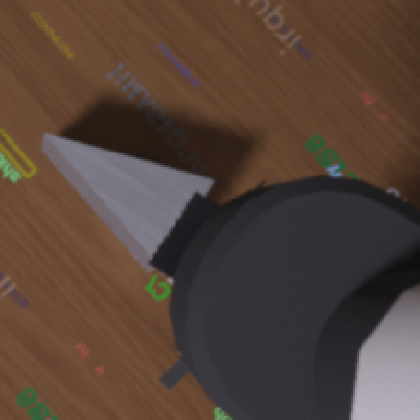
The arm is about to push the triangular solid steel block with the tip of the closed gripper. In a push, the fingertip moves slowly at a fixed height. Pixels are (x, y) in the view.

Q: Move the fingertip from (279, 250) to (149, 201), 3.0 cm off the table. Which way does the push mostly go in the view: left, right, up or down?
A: left

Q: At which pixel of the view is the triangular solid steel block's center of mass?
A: (133, 199)

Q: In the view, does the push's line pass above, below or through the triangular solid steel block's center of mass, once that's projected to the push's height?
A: Through it

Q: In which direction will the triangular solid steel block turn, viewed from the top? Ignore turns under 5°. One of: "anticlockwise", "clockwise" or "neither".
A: neither
